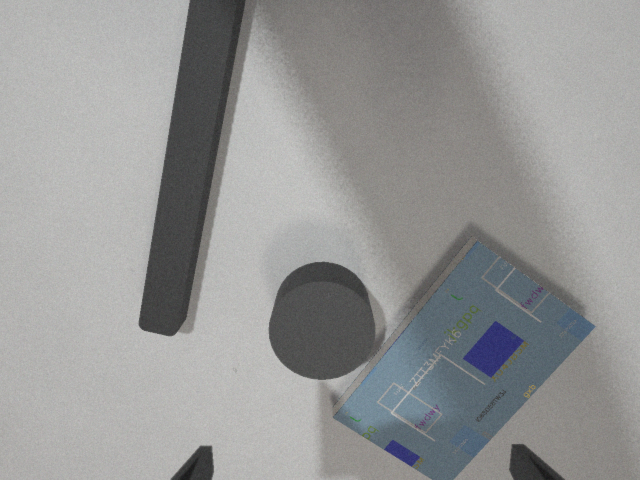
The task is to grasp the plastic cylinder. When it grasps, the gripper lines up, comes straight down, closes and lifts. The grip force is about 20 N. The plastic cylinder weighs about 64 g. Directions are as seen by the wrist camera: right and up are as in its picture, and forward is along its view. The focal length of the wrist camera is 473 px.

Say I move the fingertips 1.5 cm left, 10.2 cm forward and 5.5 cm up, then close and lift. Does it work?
No
